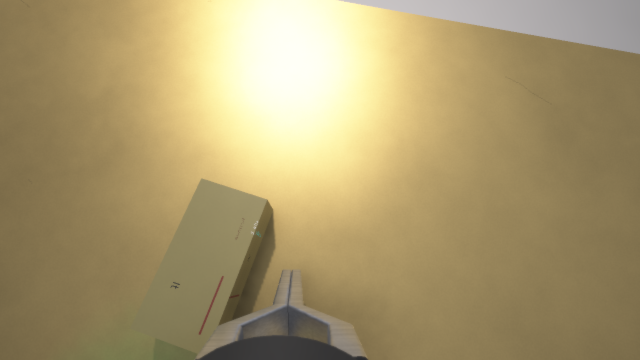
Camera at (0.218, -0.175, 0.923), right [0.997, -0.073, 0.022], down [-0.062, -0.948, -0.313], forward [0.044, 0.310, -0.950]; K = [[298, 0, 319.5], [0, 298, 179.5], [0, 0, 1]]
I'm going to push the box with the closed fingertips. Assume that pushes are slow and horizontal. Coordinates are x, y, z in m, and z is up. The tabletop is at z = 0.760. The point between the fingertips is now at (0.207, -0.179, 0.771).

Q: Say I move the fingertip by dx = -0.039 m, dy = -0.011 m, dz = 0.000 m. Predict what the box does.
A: It slides, and turns clockwise by about 20° (seen from above).
